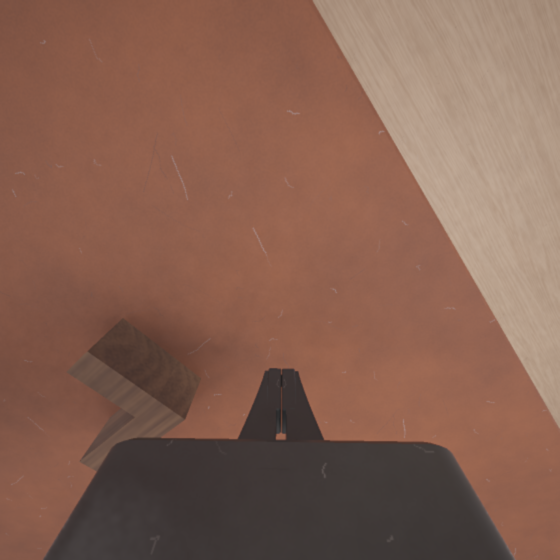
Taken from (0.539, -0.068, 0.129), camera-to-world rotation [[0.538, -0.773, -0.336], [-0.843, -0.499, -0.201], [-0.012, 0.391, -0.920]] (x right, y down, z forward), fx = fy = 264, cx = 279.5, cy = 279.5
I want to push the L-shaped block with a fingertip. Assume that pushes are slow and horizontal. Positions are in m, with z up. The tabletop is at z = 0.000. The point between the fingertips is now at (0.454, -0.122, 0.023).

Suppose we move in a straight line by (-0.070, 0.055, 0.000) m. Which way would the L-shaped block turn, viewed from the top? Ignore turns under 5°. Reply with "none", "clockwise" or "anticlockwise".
clockwise

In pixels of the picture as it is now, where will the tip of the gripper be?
(133, 418)

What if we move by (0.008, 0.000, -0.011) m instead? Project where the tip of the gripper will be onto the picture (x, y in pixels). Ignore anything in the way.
(289, 354)
